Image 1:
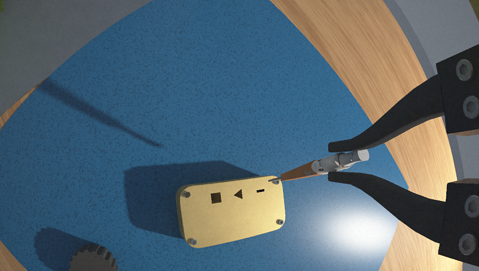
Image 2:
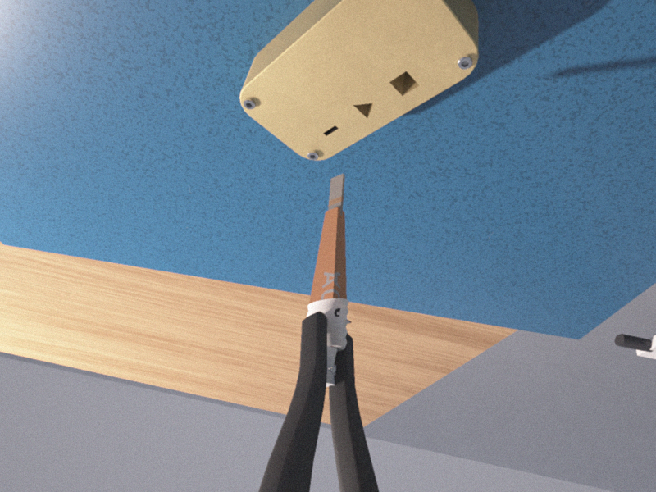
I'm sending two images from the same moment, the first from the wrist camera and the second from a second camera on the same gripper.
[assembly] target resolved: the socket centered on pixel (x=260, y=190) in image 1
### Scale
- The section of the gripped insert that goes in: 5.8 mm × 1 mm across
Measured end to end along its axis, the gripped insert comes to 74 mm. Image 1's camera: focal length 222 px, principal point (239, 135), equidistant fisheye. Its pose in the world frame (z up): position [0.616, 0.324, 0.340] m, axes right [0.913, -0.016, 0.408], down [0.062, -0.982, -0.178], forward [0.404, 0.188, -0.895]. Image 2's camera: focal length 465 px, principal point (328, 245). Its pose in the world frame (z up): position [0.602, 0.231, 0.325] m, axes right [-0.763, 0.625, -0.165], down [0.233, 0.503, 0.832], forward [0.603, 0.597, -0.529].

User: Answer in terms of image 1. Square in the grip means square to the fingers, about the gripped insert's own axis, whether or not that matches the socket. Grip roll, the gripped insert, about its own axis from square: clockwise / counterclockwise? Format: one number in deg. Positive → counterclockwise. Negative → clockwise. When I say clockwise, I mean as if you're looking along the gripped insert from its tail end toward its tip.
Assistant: 0
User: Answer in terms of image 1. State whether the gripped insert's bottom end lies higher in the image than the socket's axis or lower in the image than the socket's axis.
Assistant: Higher
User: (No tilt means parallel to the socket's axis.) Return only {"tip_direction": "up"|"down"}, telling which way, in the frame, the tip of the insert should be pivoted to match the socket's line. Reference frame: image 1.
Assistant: {"tip_direction": "up"}
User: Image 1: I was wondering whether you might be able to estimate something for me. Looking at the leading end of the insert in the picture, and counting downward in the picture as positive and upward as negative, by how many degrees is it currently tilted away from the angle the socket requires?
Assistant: +7°
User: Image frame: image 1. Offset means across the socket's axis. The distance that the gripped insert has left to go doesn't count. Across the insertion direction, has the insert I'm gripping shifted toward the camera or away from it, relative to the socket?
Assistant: It has shifted toward the camera.
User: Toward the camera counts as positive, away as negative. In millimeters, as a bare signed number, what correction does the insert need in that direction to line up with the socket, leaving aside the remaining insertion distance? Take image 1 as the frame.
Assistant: -1.6
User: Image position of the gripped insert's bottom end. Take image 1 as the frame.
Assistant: (271, 180)
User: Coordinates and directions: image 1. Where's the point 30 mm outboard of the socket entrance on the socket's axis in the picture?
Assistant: (284, 192)
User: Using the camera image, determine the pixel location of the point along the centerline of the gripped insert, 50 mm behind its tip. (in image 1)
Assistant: (324, 166)
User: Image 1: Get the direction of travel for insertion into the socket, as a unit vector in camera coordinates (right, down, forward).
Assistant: [-0.41, 0.18, 0.90]
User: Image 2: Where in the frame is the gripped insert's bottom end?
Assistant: (337, 176)
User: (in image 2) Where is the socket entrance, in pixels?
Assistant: (330, 130)
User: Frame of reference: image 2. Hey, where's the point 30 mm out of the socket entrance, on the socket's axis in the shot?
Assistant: (316, 192)
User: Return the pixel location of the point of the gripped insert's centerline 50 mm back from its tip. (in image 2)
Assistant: (327, 307)
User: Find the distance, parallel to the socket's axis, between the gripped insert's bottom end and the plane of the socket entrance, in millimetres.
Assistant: 17.4 mm
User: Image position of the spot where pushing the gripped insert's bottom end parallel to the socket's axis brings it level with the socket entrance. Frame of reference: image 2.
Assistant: (344, 142)
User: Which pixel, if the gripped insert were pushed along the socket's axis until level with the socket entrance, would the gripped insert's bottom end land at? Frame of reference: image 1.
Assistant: (259, 180)
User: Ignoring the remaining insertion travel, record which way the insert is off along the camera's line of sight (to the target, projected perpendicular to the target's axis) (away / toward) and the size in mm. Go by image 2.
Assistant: Away, 4.3 mm
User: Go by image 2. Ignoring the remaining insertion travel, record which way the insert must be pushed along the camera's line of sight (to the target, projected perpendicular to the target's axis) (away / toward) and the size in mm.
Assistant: Toward, 4.3 mm
